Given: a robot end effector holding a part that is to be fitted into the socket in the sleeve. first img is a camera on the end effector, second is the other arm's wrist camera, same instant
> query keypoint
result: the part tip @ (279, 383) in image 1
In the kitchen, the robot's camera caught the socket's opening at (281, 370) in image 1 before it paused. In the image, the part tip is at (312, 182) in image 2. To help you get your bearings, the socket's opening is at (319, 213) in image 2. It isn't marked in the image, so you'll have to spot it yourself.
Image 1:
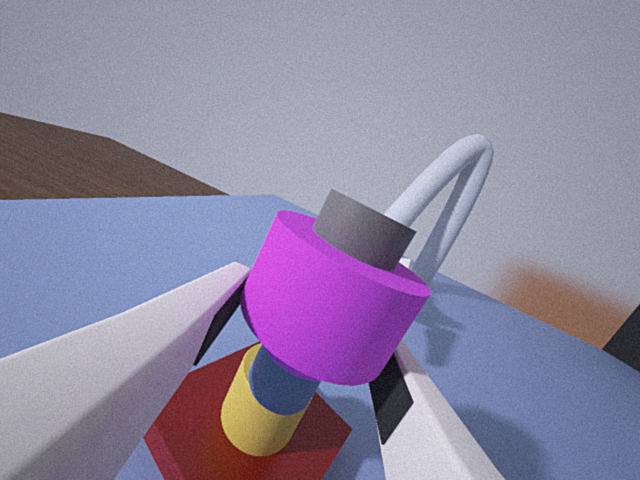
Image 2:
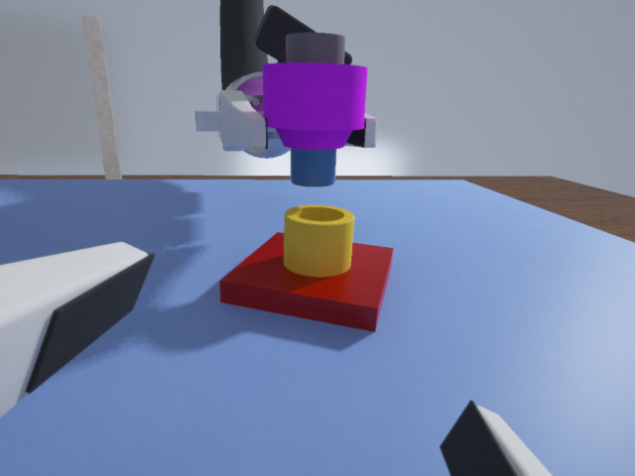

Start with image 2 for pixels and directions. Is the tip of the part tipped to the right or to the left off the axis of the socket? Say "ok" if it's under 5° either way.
ok
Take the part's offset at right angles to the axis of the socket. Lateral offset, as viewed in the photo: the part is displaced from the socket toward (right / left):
Left
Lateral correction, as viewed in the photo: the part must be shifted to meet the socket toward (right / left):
Right
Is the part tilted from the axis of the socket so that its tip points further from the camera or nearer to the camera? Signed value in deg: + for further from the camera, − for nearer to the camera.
0
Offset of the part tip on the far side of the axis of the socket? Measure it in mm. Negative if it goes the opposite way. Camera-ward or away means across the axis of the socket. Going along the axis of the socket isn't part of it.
18.9
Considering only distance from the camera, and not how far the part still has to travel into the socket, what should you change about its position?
Move it closer to the camera
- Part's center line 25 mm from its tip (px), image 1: (309, 327)
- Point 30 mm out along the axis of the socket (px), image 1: (308, 314)
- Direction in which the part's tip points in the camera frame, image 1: [-0.44, 0.87, 0.21]
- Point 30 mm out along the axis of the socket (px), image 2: (322, 151)
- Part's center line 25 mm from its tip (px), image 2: (313, 133)
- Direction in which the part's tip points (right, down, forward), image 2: [-0.02, 0.94, 0.35]
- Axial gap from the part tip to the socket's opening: 11.5 mm
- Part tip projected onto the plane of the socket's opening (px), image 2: (312, 203)
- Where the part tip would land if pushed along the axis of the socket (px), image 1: (267, 407)
